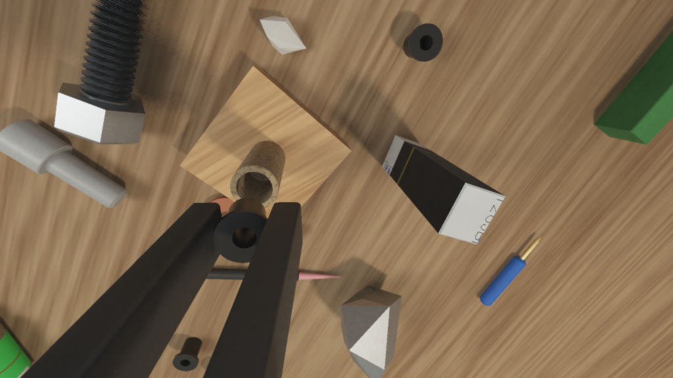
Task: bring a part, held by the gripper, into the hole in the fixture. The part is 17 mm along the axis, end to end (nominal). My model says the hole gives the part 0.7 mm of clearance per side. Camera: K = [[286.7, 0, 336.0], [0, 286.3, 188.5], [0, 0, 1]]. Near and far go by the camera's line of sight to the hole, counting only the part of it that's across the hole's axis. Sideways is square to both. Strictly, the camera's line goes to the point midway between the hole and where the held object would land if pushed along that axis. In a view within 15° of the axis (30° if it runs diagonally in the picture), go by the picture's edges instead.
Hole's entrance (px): (254, 188)
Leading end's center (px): (247, 214)
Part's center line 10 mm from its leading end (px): (245, 227)
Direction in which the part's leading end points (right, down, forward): [-0.23, -0.34, 0.91]
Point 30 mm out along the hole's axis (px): (238, 225)
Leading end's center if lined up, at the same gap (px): (247, 206)
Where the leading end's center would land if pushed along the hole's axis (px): (254, 196)
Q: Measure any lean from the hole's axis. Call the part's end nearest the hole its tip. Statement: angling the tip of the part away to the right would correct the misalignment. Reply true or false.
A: true
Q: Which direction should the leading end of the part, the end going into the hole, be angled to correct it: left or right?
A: right
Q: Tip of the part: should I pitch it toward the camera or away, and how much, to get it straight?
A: Toward, 5°
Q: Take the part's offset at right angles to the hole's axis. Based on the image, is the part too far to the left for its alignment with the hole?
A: No
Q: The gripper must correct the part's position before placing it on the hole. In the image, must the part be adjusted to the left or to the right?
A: To the left
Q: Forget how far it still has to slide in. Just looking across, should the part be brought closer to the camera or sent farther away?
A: closer
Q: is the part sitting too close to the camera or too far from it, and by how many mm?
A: too far from the camera, 3.0 mm
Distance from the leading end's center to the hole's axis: 3.2 mm
